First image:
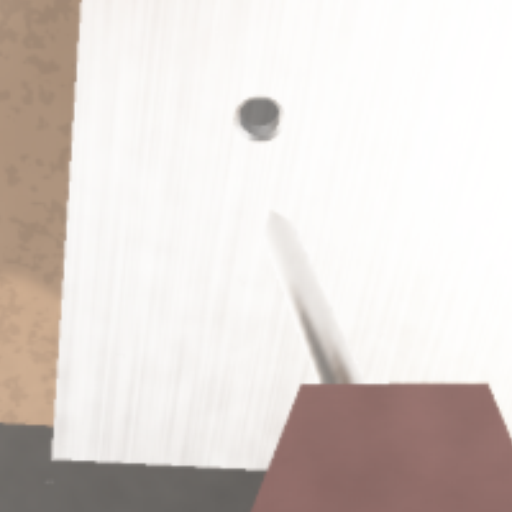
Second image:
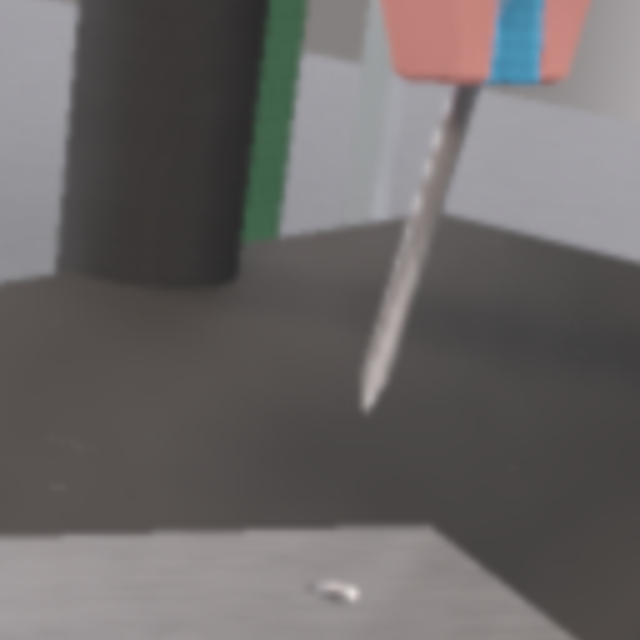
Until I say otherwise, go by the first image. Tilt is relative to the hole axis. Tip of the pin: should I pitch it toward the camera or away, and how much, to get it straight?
Toward, 5°

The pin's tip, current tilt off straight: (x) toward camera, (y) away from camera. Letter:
y

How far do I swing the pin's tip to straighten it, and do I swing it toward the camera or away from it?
5°, toward the camera

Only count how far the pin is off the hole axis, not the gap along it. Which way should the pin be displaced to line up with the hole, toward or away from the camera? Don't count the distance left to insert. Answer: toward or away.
away

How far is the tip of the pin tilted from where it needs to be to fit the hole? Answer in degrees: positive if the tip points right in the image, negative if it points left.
-8°

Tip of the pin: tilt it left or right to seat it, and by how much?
Right by 8°
